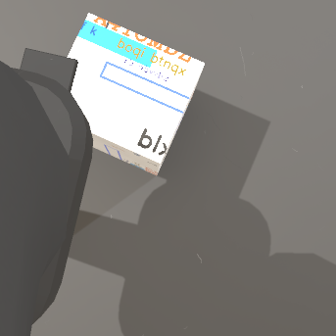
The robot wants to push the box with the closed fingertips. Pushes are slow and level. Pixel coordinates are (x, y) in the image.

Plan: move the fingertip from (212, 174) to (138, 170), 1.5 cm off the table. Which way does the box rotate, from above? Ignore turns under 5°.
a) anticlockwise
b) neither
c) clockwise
c
